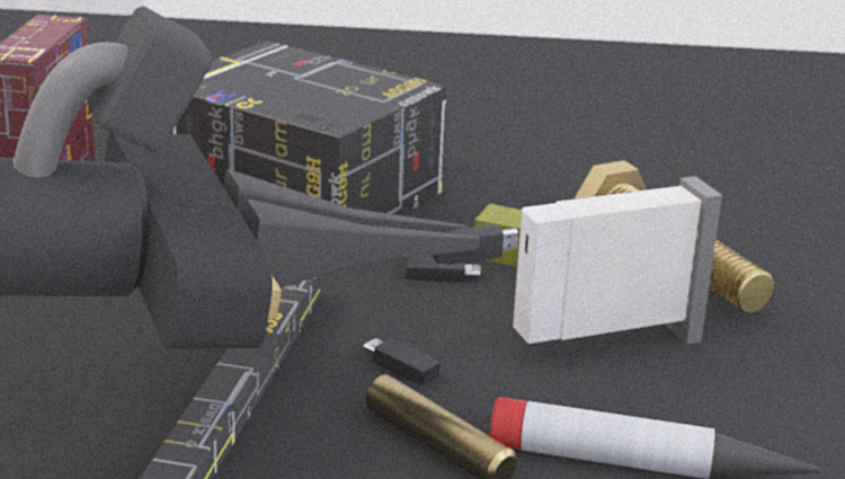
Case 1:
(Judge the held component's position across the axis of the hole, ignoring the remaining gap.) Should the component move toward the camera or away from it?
away
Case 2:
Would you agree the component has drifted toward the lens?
Yes
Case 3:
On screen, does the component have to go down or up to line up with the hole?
Down
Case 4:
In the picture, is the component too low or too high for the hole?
It's too high in the picture.
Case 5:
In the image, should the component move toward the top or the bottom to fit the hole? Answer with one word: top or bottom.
bottom
